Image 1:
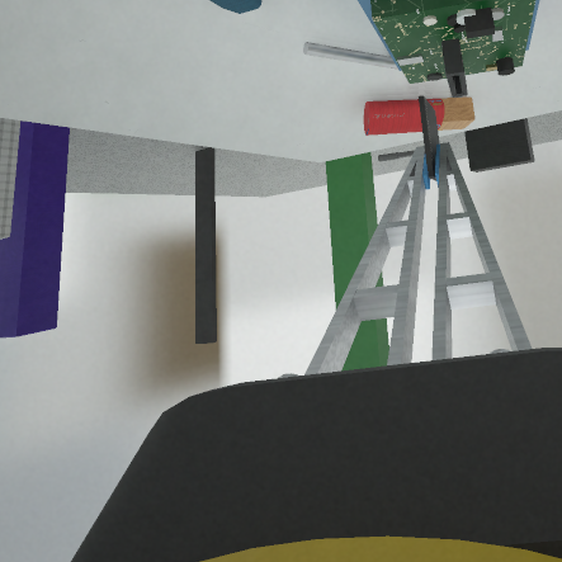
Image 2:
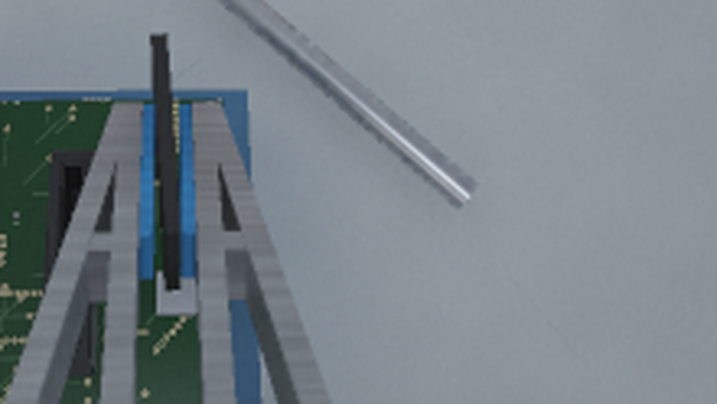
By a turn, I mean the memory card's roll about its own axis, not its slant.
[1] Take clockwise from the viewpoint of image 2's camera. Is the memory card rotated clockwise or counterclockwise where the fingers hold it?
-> counterclockwise
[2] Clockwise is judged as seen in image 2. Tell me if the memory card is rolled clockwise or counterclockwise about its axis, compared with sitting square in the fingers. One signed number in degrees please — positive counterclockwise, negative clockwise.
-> 4
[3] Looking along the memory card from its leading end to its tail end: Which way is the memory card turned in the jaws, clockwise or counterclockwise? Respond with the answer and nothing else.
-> clockwise
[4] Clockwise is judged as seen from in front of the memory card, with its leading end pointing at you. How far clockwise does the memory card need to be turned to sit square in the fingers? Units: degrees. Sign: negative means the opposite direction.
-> -4
